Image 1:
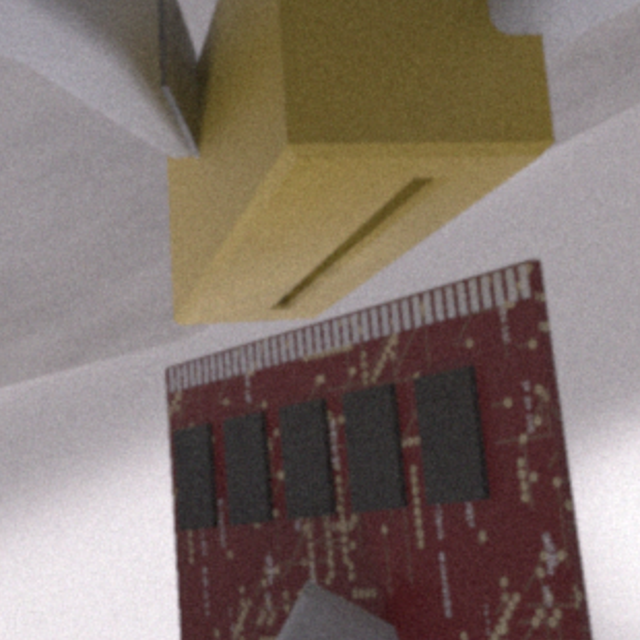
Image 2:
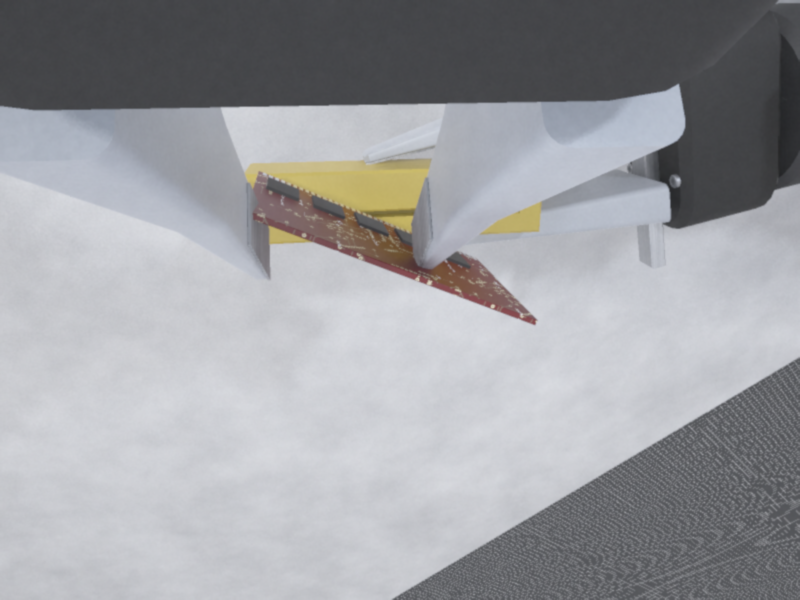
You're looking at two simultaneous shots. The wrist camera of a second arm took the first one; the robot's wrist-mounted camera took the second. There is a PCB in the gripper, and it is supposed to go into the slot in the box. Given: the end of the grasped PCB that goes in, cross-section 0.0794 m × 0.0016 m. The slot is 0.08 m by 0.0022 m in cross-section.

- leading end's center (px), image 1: (320, 322)
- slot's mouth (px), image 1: (336, 260)
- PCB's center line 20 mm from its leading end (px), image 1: (333, 478)
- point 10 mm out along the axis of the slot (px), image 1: (342, 341)
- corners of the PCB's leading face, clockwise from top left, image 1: (170, 365), (519, 262), (529, 262), (179, 365)
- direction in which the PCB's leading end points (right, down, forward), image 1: [-0.11, -0.96, 0.26]
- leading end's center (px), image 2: (373, 219)
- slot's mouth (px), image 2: (407, 213)
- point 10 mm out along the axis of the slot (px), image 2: (412, 219)
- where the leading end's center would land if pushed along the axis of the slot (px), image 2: (371, 215)
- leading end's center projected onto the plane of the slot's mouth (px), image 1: (317, 278)
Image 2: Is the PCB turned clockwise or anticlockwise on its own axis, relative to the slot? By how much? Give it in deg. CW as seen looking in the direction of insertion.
25 deg clockwise
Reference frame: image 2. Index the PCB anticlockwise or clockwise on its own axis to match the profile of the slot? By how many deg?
25 deg anticlockwise
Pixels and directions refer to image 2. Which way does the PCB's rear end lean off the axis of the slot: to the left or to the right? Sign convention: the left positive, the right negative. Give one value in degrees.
-1
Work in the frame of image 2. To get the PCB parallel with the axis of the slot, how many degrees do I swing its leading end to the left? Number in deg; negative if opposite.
-1
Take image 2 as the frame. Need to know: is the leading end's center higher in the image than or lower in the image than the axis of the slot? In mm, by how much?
0 mm
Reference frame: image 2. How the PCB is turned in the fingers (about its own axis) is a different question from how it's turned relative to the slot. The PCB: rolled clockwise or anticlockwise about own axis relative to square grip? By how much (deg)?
25 deg clockwise
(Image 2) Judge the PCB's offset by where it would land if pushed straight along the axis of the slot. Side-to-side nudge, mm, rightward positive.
13 mm
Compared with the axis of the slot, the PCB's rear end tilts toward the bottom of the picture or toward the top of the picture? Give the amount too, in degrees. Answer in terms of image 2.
1 deg down
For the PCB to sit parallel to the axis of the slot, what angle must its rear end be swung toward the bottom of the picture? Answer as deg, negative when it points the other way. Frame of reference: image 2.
-1
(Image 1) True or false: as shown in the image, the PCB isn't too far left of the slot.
False
